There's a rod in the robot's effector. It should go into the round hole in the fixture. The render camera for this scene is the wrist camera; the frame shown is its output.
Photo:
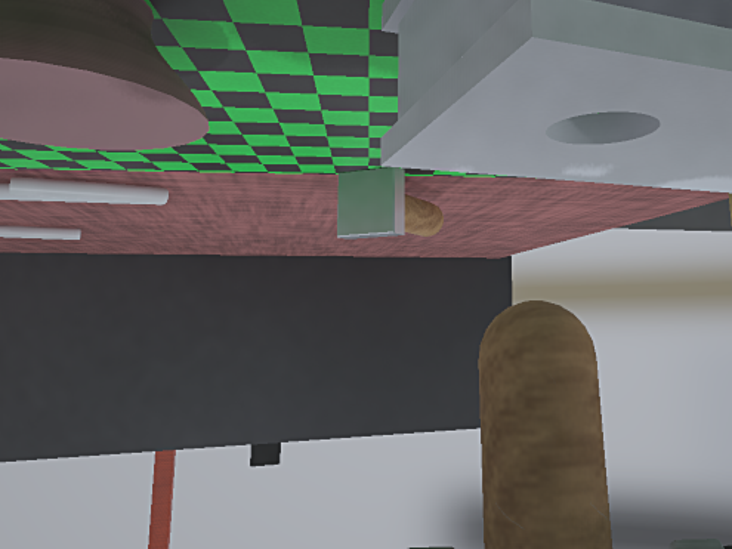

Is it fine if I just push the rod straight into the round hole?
Not yet. Swing the rod's back end 6 degrees to the far side, pivoting on its leading end. Shift the rod 10.2 mm right. Then guide it straight in.
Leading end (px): (533, 301)
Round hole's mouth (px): (601, 129)
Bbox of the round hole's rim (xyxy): [545, 111, 660, 144]
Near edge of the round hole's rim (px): (604, 112)
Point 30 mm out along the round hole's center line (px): (615, 352)
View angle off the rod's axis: 83 degrees
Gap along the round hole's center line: 23.3 mm
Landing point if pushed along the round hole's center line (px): (527, 133)
